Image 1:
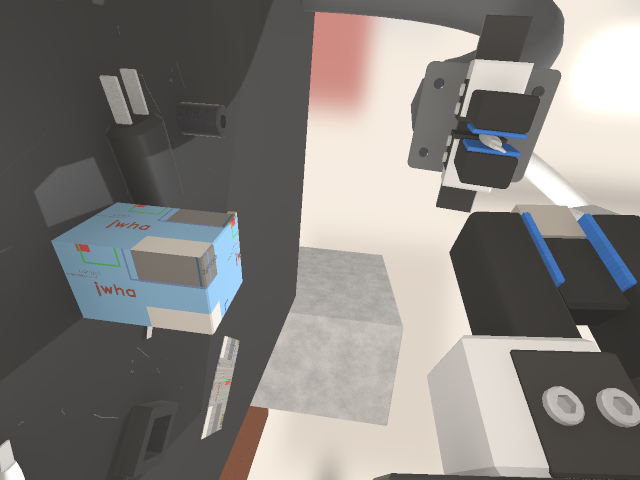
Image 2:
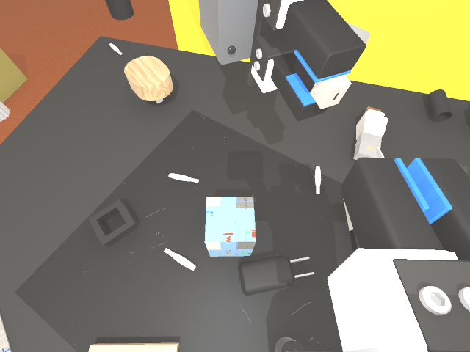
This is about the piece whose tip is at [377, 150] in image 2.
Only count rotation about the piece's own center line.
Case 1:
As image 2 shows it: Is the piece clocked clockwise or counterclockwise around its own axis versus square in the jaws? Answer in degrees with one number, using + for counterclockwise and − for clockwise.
19
